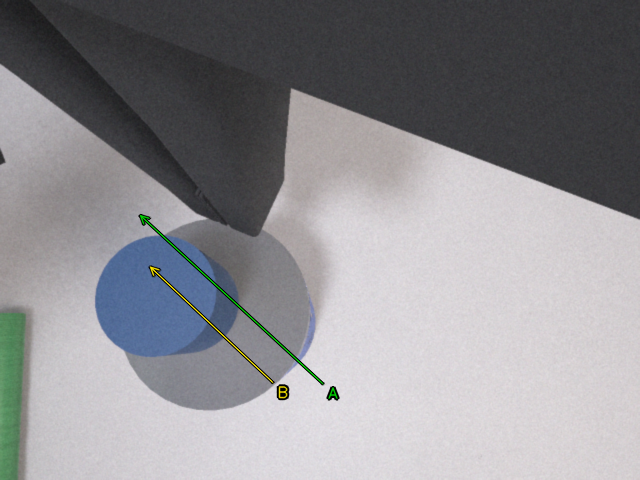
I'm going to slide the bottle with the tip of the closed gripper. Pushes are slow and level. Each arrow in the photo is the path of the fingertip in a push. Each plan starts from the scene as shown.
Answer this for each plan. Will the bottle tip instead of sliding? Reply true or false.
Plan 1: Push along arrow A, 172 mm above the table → true
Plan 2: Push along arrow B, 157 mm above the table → true
